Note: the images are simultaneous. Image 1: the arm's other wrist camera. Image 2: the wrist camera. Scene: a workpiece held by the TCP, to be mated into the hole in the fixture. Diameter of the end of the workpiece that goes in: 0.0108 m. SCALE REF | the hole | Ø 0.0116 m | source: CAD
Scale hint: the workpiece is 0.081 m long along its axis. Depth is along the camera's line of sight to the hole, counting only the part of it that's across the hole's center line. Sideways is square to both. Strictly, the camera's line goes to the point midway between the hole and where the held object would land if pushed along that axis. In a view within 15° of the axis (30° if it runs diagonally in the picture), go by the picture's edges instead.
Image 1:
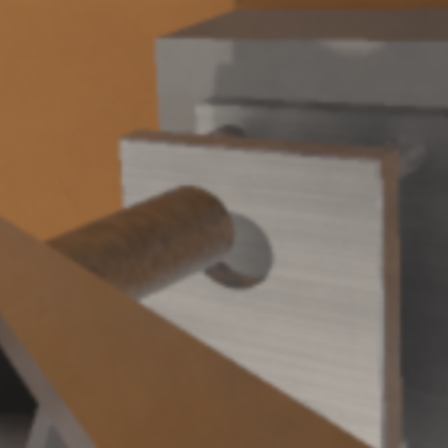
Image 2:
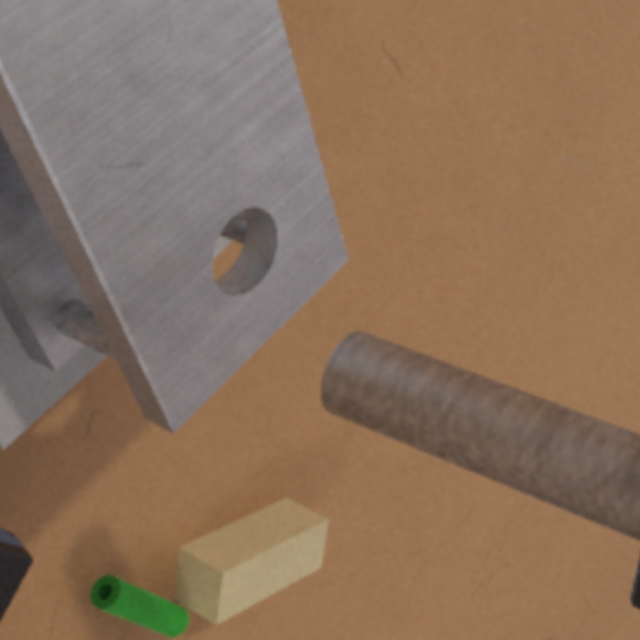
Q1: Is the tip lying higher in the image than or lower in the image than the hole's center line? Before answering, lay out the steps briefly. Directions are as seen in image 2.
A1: Tip at (347, 372), hole at (245, 251)
Gap along the axis ≈ 17.5 mm
Pushed straight in, it lands at (243, 325)
Its miss has a component of 68.9 px down in the image
Scale that way ≈ 7.87 px/mm
Offset = 68.9 / 7.87 = 8.8 mm
So: lower
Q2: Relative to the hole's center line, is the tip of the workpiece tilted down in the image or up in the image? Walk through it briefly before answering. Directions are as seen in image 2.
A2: Tip at (347, 372)
30 mm back along its center line: (565, 457)
If it were straight, that would be at (556, 466)
The difference has a component of 10.6 px up in the image
At about 9.01 px/mm, that's 10.6 / 9.01 = 1.2 mm
Its tail end leans asin(1.2 / 30) = 2° that way, so its tip points down in the image
So: down
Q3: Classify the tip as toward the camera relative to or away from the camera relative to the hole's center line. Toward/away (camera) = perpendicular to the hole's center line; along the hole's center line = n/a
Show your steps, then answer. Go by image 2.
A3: Image 2: tip at (347, 372), hole at (245, 251)
Image 1: tip at (193, 226), hole at (231, 250)
Let g be the gap along the axis, d the offset away from image 2's camera, and s the offset downward in image 2
s ≈ 8.8 mm
In image 2 it looks 16.8 mm out along the axis: 0.77 g + 0.63 d - 0.02 s = 16.8
In image 1 it looks -4.9 mm across the axis (down is positive): -1.0 d + 0.06 s = -4.9
Solving: g = 17.6 mm, d = 5.4 mm
So: away
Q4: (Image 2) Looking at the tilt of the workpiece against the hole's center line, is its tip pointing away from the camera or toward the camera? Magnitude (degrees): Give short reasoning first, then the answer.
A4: Tip at (347, 372)
30 mm back along its center line: (565, 457)
If it were straight, that would be at (556, 466)
The difference has a component of 5.1 px away from the camera
At about 3.39 px/mm, that's 5.1 / 3.39 = 1.5 mm
Its tail end leans asin(1.5 / 30) = 3° that way, so its tip points toward the camera
So: 3° toward
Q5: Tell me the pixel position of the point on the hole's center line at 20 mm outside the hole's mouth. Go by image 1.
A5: (156, 294)
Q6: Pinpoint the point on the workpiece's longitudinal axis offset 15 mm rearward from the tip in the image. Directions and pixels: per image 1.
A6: (123, 257)
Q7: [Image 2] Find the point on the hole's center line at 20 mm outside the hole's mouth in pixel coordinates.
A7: (370, 302)
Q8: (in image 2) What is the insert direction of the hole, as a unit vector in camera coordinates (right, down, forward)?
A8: [-0.82, -0.33, 0.47]
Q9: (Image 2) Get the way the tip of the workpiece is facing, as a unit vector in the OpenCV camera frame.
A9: [-0.86, -0.30, 0.42]
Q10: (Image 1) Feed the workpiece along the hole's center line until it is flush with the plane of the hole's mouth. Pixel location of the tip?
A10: (259, 190)
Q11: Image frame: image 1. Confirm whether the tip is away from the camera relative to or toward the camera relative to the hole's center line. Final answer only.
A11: toward
